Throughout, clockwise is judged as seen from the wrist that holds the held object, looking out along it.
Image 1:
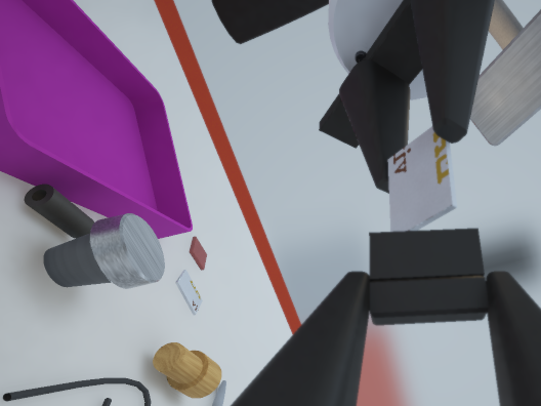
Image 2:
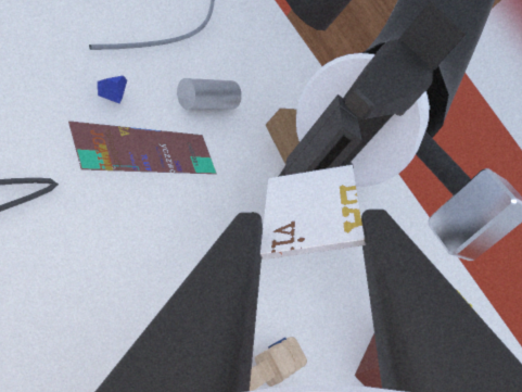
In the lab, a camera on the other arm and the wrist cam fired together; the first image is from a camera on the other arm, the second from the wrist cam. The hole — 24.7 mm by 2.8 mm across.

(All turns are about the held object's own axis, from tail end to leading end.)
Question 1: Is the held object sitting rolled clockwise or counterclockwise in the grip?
Counterclockwise
